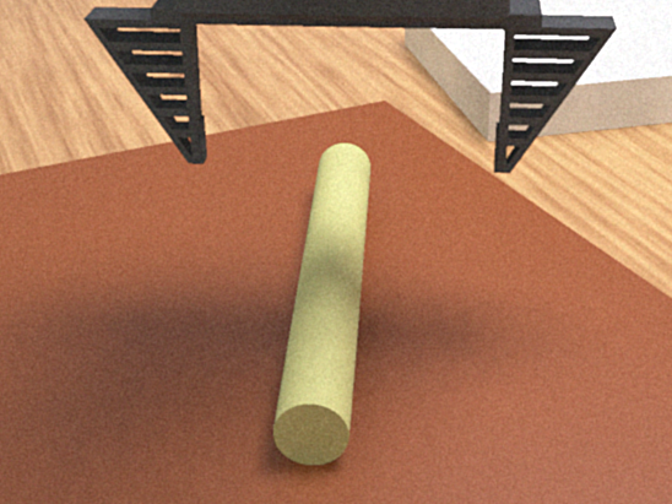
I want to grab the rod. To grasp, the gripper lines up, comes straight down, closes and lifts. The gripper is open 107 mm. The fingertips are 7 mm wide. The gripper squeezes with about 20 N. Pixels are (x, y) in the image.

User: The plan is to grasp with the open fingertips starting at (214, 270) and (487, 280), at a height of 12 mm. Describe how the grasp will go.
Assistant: It's held firmly, and lifts cleanly.
